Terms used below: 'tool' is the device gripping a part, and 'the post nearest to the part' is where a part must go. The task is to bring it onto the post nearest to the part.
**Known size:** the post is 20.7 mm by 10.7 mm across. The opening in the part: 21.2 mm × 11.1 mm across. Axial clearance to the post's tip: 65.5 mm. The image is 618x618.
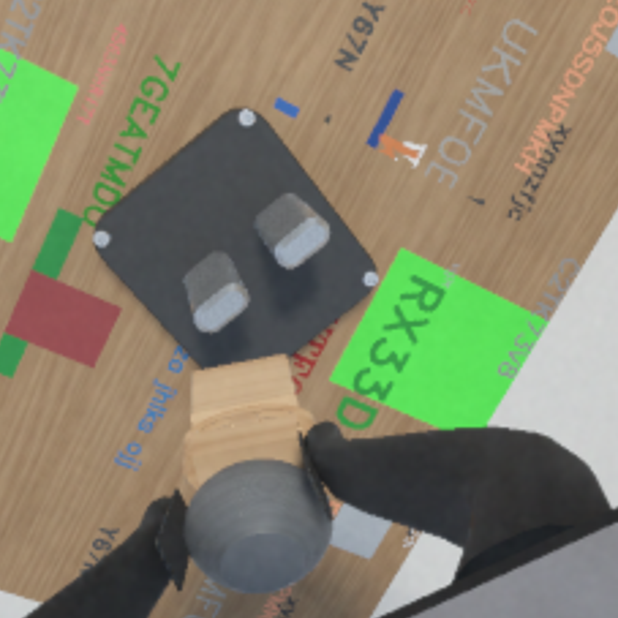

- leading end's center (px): [243, 388]
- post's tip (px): [222, 310]
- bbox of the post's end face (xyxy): [201, 291, 243, 328]
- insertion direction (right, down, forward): [-0.16, -0.33, 0.93]
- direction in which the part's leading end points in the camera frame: [-0.08, -0.40, 0.91]
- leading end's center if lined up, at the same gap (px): [250, 383]
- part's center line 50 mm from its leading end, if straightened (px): [275, 477]
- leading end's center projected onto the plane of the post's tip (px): [217, 314]

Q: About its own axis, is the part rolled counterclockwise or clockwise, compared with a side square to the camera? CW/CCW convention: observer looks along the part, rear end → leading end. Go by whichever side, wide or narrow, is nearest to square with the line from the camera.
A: counterclockwise

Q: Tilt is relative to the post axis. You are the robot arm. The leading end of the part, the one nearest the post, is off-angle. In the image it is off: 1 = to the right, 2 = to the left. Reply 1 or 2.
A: 1

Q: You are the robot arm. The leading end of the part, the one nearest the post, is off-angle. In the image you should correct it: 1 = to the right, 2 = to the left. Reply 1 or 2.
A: 2

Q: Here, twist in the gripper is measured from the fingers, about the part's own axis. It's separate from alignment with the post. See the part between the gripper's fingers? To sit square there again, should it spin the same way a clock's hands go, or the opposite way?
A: It should spin the opposite way to a clock's hands, by 13.8°.

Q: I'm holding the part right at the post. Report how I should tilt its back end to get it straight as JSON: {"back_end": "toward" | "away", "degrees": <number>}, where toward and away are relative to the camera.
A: {"back_end": "toward", "degrees": 2.0}

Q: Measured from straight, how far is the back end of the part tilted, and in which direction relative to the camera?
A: 2.0°, away from the camera

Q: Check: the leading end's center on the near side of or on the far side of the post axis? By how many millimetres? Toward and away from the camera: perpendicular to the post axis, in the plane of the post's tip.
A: far side, 0.9 mm

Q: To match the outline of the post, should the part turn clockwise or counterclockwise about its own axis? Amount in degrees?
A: counterclockwise, 27.5°

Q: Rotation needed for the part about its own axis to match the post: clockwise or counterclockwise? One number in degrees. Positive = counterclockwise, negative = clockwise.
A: +27.5
